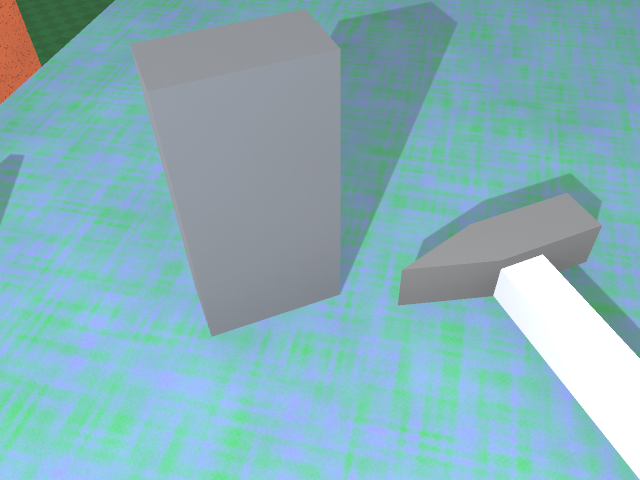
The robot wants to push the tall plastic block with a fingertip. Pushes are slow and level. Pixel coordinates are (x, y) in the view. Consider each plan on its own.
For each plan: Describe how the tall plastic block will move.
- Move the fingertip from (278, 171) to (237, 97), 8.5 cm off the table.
It starts to tip over.
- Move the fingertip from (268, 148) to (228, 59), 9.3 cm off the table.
It starts to tip over.
